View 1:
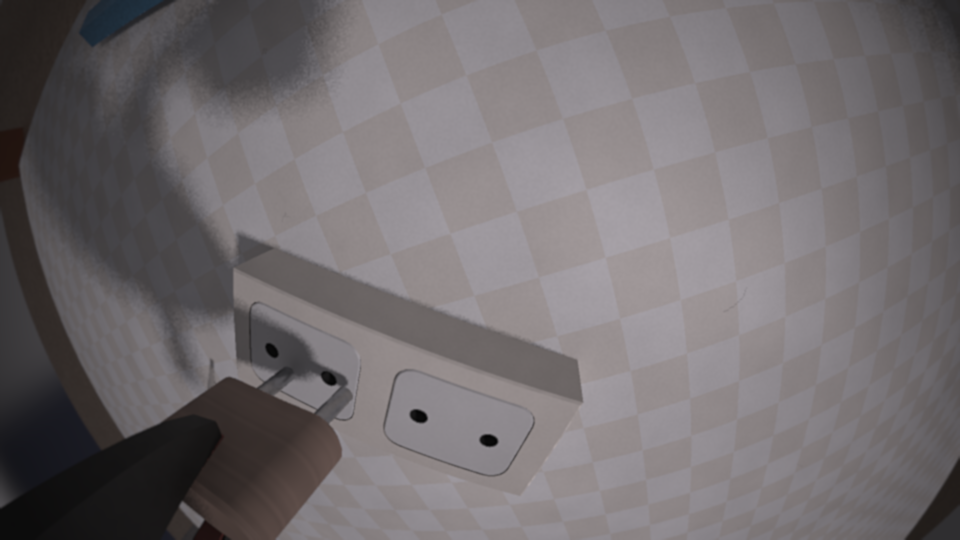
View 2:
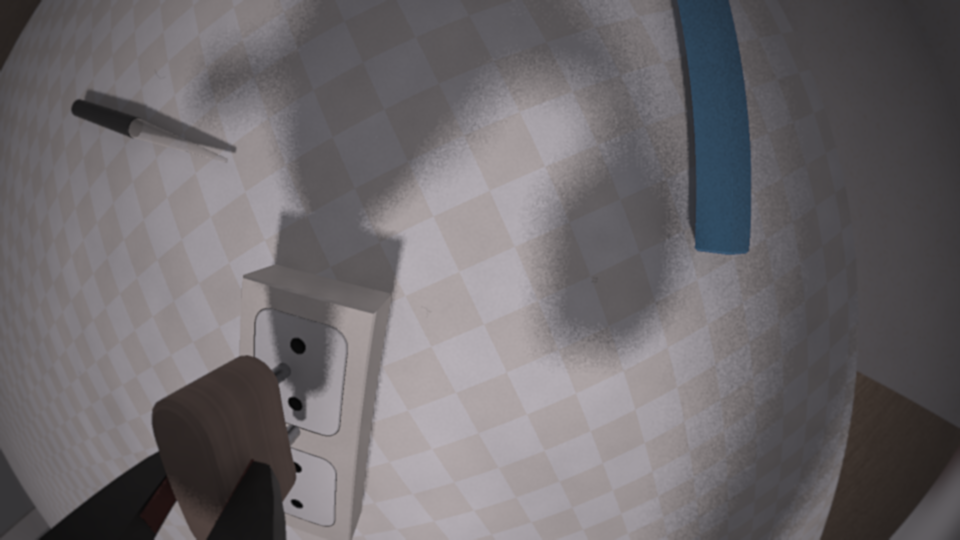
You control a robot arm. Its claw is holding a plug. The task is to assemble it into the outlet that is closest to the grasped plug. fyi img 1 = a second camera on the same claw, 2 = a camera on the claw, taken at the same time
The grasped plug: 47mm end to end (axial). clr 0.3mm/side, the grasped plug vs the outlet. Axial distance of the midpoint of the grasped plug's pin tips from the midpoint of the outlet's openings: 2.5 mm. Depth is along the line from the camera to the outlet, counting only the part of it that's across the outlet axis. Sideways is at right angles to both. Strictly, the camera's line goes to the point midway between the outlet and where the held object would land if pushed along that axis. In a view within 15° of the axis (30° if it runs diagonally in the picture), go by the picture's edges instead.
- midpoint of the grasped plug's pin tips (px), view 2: [289, 400]
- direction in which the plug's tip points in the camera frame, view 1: [0.26, -0.27, 0.93]
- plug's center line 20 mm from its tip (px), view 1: [268, 425]
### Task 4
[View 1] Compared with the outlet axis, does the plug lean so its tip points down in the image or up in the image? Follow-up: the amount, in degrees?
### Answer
5° down
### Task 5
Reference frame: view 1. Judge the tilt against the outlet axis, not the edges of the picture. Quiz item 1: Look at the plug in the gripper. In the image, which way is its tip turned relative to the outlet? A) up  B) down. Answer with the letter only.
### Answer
B
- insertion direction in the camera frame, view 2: [0.00, -0.16, 0.99]
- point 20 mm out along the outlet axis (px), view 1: [256, 407]
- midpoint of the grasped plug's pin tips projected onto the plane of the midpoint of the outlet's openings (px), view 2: [293, 396]
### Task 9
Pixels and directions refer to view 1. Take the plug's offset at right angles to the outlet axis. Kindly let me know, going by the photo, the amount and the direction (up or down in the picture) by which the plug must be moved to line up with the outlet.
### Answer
Up, 7 mm
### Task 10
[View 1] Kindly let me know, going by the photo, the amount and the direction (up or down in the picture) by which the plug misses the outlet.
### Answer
Down, 7 mm
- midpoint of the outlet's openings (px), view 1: [299, 364]
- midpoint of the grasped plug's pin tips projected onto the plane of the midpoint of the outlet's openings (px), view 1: [321, 377]
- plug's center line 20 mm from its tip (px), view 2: [256, 432]
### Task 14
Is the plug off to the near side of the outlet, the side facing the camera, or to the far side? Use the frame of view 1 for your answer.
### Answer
near
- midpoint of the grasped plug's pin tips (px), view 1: [316, 382]
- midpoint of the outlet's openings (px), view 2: [296, 376]
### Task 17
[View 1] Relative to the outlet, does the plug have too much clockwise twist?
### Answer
No.
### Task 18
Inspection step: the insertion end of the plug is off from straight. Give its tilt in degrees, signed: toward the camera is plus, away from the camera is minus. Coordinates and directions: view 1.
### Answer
2°
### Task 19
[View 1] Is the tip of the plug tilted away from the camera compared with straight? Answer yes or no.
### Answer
no
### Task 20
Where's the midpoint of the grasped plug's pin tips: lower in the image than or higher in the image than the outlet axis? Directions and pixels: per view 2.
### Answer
lower
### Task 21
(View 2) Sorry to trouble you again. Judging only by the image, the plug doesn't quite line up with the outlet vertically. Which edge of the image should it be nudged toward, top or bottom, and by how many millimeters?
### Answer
Top, 3 mm
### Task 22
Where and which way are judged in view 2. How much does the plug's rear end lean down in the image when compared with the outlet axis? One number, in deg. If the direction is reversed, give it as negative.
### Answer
-3
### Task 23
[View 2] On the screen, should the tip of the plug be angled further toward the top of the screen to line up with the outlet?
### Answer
Yes
